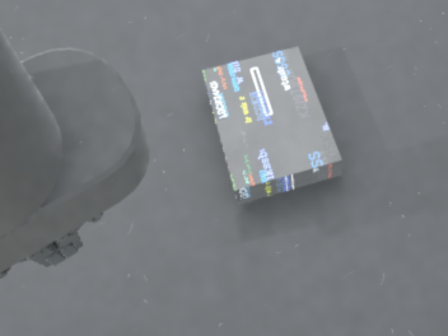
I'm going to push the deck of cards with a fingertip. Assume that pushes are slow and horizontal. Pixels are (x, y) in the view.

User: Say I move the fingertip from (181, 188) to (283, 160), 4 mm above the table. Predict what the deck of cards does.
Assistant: It slides, and turns counterclockwise by about 40° (seen from above).

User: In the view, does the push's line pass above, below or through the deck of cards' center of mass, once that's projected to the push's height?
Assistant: Below it

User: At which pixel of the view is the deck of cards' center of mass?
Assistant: (269, 121)

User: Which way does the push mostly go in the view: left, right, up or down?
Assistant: right
